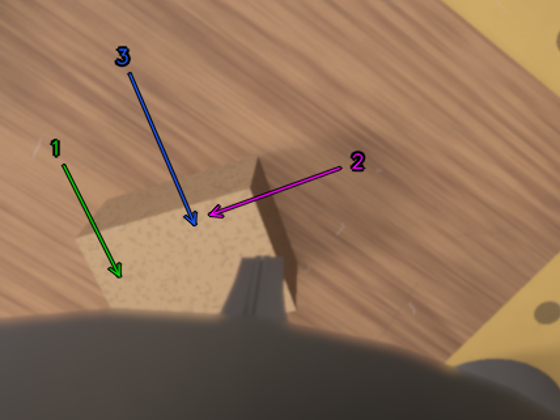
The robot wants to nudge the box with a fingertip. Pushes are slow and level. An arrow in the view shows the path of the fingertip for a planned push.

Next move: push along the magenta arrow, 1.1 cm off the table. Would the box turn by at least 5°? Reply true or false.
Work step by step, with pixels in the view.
The push goes from [340, 168] to [210, 214].
In the view, it goes mostly left.
The center of mass is at [196, 252]. Projected to the push's height, it's at [199, 244].
The push's line passes above the center of mass.
Pushing left, above the center of mass, turns it counterclockwise.
Answer: true
